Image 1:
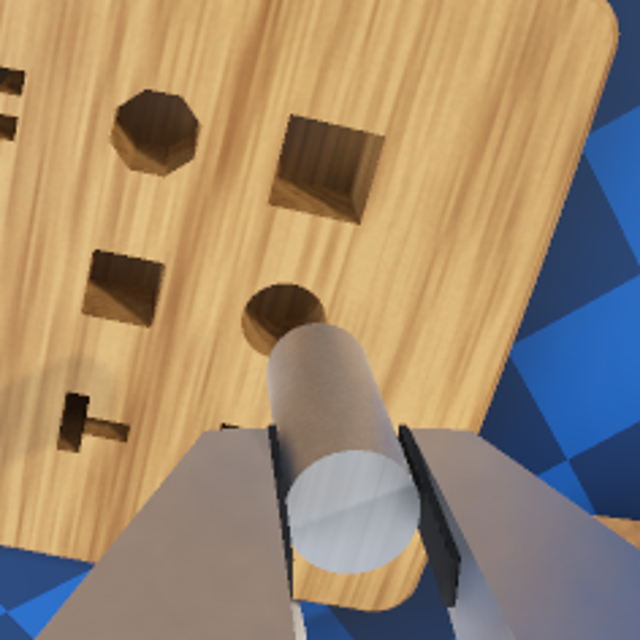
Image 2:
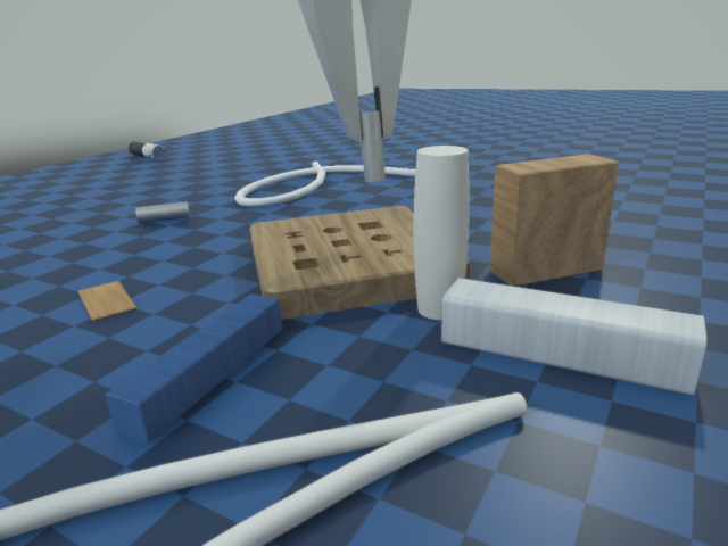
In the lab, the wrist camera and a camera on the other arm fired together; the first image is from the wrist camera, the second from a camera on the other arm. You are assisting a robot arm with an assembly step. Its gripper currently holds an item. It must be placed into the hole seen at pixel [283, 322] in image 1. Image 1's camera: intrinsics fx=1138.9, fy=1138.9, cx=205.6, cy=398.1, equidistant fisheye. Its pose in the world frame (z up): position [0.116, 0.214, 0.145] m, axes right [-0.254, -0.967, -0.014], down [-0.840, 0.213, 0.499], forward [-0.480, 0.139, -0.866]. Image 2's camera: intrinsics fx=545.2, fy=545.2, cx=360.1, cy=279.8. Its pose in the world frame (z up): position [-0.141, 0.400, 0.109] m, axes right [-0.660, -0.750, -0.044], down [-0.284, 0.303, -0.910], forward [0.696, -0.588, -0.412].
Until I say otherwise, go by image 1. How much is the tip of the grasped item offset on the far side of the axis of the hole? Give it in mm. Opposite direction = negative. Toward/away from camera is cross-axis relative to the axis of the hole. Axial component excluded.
-7.6
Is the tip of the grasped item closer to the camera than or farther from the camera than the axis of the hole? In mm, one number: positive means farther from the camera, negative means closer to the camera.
-7.6
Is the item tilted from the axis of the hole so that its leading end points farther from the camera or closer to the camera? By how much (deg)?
9° farther
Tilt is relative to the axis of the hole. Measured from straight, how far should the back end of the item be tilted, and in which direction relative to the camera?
9°, away from the camera
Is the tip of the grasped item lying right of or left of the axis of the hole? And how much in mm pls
3.1 mm right
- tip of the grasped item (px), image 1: (317, 371)
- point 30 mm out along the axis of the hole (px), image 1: (296, 448)
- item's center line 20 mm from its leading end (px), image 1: (336, 448)
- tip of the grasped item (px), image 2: (375, 180)
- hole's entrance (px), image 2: (381, 237)
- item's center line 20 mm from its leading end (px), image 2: (371, 139)
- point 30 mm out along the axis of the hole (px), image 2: (379, 179)
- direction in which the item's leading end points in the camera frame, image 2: [0.11, 0.96, 0.27]
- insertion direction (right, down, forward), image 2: [0.04, 0.91, 0.41]
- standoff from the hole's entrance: 27.8 mm
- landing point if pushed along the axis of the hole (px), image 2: (377, 232)
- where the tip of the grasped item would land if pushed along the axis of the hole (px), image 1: (301, 265)
